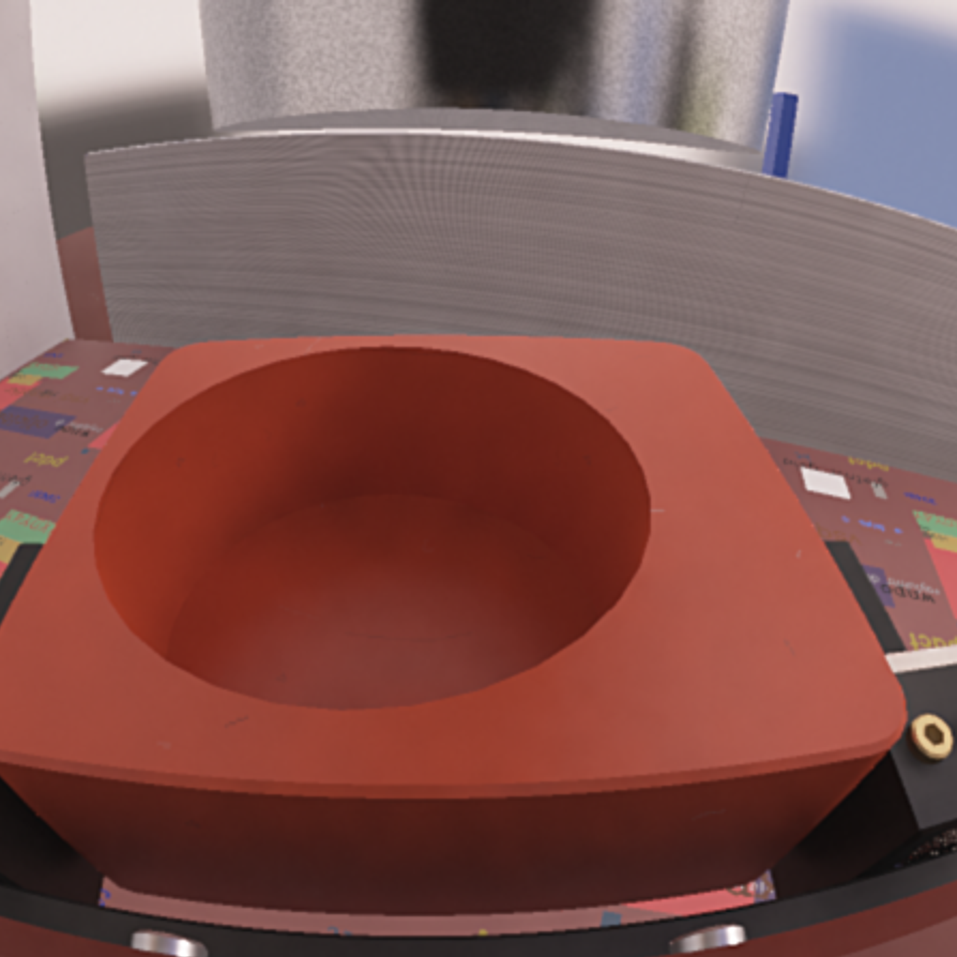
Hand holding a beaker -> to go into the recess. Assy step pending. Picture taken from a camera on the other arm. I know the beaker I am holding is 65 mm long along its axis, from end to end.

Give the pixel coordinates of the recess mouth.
(367, 469)
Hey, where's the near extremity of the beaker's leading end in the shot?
(526, 111)
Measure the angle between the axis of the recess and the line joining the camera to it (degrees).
54°
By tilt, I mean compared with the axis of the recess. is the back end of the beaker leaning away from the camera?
yes
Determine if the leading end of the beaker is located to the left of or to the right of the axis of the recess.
right
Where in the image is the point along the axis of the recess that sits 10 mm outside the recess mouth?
(361, 381)
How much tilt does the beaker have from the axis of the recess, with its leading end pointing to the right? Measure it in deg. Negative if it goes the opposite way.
-1
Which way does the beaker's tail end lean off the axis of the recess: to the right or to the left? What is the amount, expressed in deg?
right, 1°
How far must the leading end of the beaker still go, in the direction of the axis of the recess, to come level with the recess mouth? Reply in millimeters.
31.9 mm
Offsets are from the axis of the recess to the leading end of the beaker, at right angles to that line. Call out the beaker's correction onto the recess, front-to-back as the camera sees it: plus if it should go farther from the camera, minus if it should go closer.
-13.2 mm
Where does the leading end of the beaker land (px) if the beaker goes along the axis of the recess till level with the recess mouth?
(476, 401)
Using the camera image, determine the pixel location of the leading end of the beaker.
(488, 124)
